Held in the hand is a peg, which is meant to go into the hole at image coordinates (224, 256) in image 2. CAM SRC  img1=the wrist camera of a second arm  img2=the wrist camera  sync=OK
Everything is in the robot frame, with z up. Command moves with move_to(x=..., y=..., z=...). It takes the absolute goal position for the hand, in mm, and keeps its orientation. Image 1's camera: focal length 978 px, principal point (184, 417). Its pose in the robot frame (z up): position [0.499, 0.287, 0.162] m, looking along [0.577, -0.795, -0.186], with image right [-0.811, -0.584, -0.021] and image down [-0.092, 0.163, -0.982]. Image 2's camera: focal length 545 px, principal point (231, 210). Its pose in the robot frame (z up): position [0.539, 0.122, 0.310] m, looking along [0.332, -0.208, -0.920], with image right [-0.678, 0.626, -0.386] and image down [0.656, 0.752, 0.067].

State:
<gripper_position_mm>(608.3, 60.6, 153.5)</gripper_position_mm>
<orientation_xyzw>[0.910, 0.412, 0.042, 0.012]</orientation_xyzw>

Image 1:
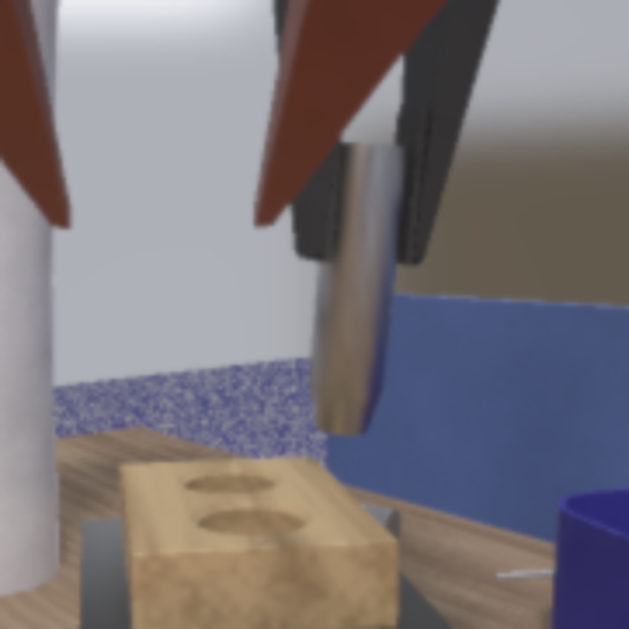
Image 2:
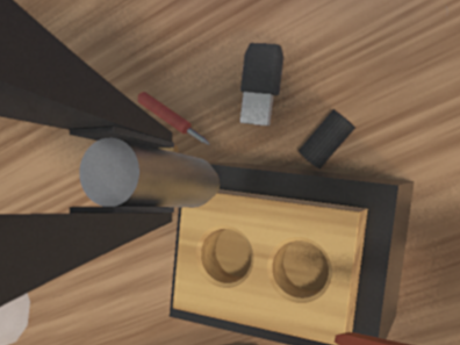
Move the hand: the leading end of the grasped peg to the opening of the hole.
move_to(x=626.3, y=86.1, z=143.1)
